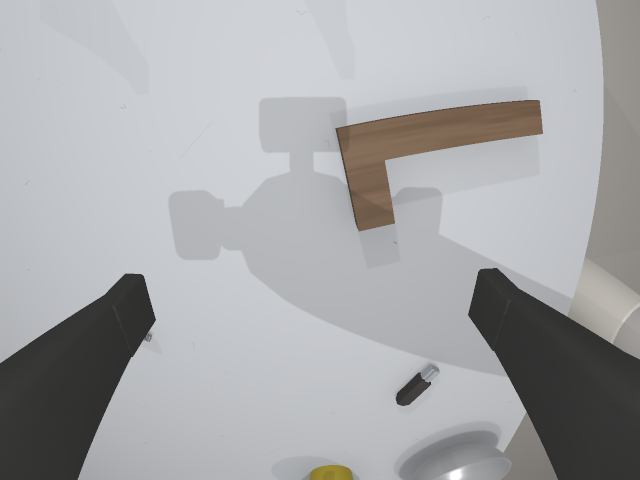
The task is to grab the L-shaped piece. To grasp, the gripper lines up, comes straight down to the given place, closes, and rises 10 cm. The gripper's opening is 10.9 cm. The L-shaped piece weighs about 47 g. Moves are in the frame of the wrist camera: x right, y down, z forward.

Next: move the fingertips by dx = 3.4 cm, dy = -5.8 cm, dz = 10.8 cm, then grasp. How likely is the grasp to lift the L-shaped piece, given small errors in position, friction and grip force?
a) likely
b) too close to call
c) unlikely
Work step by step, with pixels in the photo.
Open fingertips: (284, 180) and (445, 181)
Their height above the table: 1.1 cm
Way in: clear.
The fingers overlap it by 0.5 cm from their tips.
Width at the pads: 2.9 cm
Once gripped, the pads press on it head-on.
Weight: about 47 g
Center of mass: (432, 141), 5.2 cm horizontally from the middle of where it's gripped
The pads can hold that.
Answer: a
